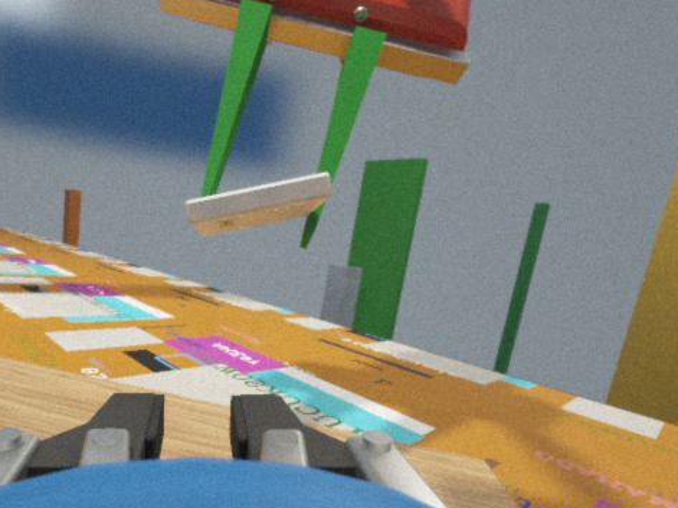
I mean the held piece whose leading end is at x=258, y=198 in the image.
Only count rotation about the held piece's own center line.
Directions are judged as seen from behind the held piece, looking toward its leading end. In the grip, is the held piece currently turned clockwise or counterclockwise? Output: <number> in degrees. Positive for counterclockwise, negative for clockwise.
-26
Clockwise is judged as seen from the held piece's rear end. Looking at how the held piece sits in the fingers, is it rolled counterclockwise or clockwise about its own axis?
Clockwise
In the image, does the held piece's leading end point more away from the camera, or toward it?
Toward
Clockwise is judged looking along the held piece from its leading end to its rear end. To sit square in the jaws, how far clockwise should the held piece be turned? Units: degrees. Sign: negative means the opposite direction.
26
